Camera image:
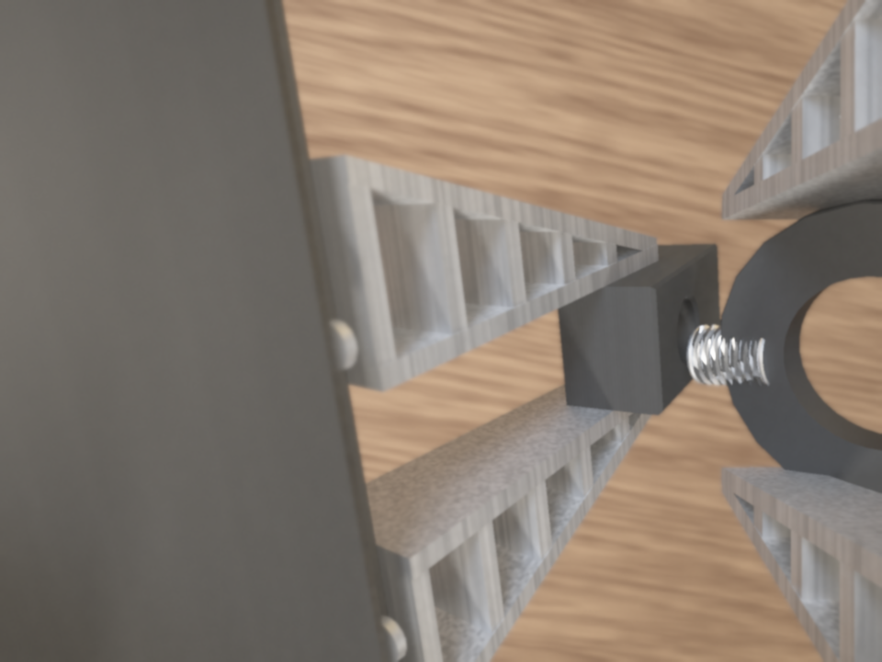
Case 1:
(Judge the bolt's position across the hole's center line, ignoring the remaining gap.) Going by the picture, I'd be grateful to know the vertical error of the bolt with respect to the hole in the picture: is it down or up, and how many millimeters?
Down, 3.9 mm
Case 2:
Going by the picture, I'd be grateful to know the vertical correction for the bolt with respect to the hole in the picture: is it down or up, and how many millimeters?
Up, 3.9 mm
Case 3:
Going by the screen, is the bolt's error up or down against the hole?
The error is down on the screen.
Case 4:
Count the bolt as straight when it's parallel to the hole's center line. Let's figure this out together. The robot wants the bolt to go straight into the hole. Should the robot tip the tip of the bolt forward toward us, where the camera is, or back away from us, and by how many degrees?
Forward toward us, 12 degrees.
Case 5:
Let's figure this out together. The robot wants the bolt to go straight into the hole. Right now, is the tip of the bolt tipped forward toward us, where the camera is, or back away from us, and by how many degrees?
Back away from us, 12 degrees.
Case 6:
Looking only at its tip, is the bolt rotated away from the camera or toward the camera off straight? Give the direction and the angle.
Away from the camera, 12°
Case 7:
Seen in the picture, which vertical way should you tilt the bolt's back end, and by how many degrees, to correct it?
Down, 2°
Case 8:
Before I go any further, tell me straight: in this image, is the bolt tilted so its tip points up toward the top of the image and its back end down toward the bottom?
No
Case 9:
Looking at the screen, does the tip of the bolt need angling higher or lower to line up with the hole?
Higher
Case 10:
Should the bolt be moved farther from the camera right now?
No
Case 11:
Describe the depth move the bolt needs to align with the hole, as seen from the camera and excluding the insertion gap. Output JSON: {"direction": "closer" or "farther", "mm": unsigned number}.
{"direction": "closer", "mm": 2.0}
